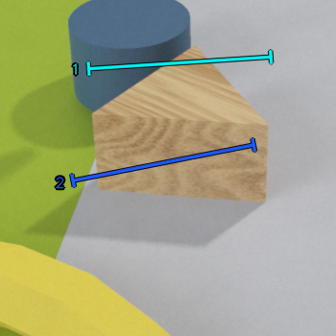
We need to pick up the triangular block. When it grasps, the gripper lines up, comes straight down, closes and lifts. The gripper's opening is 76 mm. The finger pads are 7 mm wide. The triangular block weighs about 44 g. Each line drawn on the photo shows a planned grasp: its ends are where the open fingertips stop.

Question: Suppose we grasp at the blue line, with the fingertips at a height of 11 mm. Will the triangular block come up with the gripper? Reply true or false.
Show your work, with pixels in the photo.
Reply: Open fingertips: (73, 180) and (253, 144)
Way in: clear.
The fingers overlap it by 27 mm from their tips.
Width at the pads: 58 mm
Once gripped, the pads press on it head-on.
Weight: about 44 g
Center of mass: (185, 130), 12 mm horizontally from the middle of where it's gripped
The pads can hold that.
Answer: true
